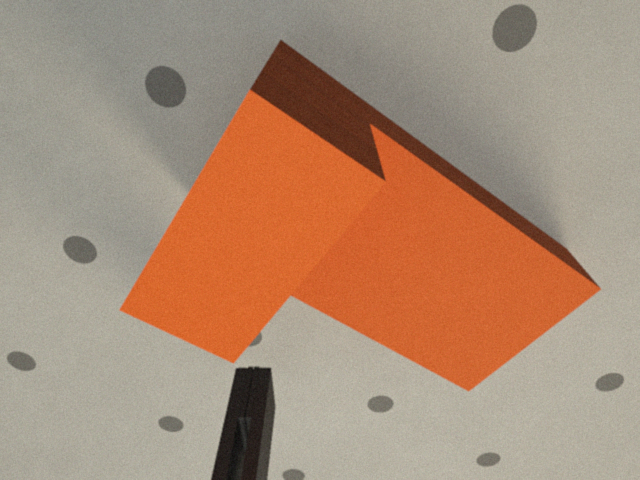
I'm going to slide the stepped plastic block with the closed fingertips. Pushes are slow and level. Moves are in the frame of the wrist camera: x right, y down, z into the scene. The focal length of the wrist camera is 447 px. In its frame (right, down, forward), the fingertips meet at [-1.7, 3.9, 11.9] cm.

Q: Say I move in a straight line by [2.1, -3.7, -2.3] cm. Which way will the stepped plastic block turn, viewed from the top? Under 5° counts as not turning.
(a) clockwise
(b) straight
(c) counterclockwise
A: b
